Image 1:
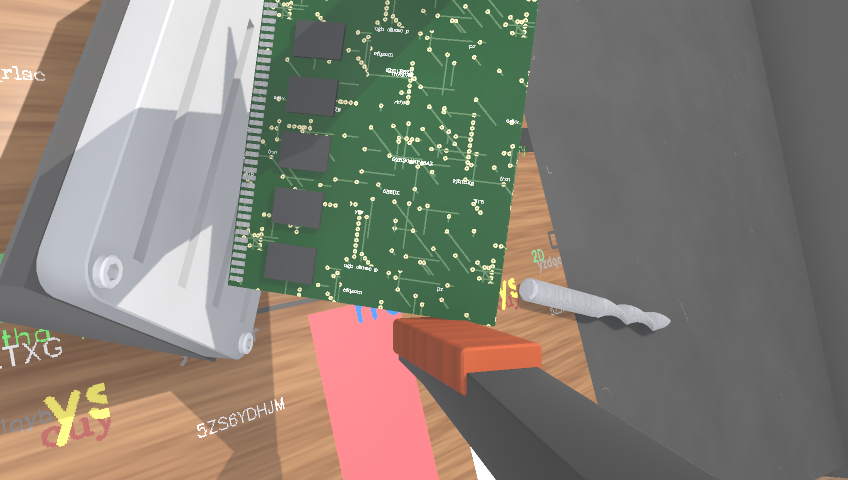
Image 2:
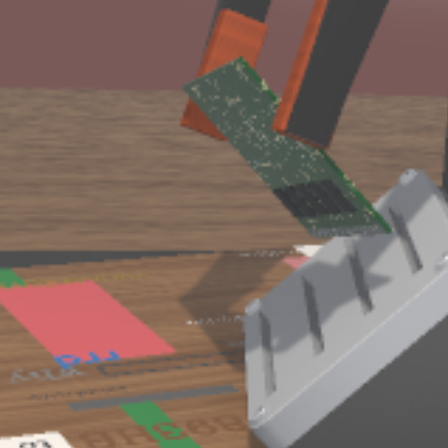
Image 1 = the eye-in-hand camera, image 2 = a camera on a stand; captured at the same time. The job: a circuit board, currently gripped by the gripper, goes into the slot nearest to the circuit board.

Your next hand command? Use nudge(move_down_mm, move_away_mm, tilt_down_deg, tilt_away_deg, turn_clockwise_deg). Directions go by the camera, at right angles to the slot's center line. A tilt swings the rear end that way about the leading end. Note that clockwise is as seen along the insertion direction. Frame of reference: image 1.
nudge(2.9, 5.5, -4, 2, 21)
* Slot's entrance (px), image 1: (220, 142)
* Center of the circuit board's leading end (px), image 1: (248, 132)
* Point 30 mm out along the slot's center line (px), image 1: (328, 147)
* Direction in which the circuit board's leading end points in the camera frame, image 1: [-0.98, -0.13, 0.15]
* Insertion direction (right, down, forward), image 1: [-0.99, -0.07, 0.13]
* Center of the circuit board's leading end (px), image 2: (351, 234)
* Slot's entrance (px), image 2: (357, 271)
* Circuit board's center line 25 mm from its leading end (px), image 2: (299, 176)
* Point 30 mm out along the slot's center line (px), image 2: (296, 202)
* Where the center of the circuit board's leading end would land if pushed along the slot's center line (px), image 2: (372, 258)
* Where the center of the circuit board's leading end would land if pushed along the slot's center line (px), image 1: (209, 130)
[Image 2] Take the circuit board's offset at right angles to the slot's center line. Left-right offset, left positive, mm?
-6.2 mm
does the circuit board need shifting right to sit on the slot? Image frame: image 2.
no
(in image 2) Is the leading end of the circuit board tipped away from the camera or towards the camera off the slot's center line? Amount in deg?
4° towards
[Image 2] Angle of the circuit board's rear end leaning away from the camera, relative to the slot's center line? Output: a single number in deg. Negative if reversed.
4
